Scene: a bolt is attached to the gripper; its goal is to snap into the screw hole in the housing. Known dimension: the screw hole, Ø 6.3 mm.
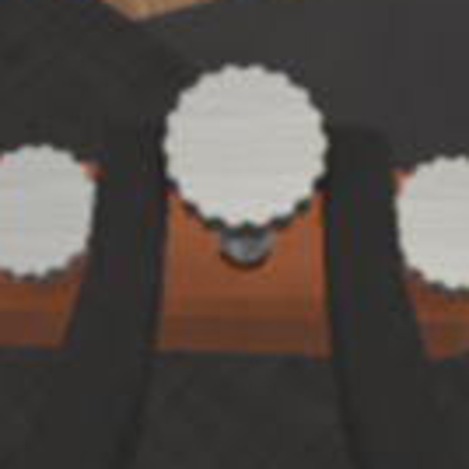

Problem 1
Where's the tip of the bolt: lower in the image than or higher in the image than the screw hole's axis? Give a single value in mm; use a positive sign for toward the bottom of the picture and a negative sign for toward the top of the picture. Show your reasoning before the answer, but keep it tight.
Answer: Tip at (244, 231), screw hole at (244, 244)
Gap along the axis ≈ 29.8 mm
Pushed straight in, it lands at (243, 308)
Its miss has a component of 64.7 px toward the bottom of the picture
Scale that way ≈ 8.97 px/mm
Offset = 64.7 / 8.97 = 7.2 mm
Answer: 7.2
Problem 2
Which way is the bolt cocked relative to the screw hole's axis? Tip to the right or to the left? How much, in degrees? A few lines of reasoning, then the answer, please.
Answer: Tip at (244, 231)
20 mm back along its center line: (244, 166)
If it were straight, that would be at (245, 167)
The difference has a component of 0.2 px to the left
At about 10.95 px/mm, that's 0.2 / 10.95 = 0.0 mm
Its tail end leans asin(0.0 / 20) = 0° that way
Answer: 0 deg
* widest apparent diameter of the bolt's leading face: 59 px
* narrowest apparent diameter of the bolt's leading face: 57 px
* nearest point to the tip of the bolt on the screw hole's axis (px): (245, 160)
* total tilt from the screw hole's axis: 0 deg
